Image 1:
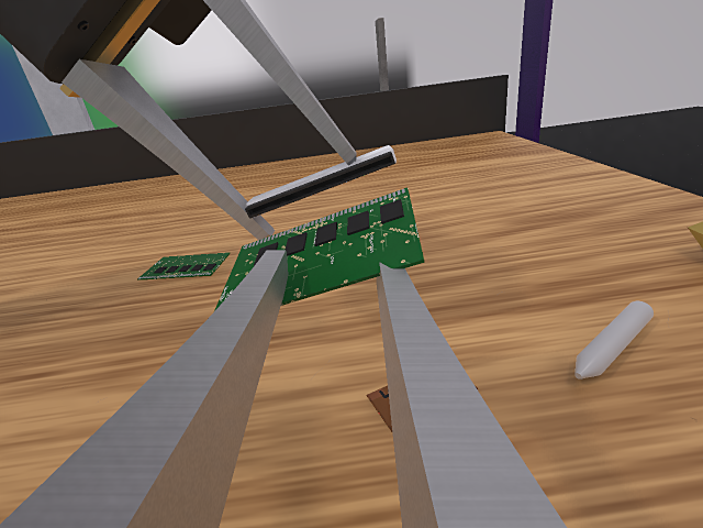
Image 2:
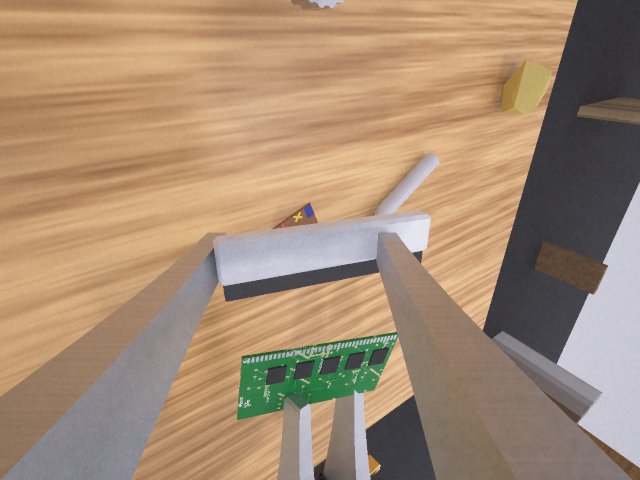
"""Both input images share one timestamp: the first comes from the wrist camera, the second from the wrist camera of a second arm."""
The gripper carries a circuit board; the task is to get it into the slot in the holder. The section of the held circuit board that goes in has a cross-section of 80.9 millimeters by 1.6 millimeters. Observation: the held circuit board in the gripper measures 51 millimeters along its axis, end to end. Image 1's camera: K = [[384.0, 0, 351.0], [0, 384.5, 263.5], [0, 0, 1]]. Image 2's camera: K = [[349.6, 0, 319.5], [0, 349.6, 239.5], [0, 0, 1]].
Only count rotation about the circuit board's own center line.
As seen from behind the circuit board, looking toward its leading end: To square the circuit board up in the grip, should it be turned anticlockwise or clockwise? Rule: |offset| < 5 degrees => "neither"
Clockwise
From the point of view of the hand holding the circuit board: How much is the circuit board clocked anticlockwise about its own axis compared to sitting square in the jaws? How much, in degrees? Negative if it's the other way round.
22
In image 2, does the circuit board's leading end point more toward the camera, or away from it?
Toward
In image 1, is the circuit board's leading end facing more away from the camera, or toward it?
Away
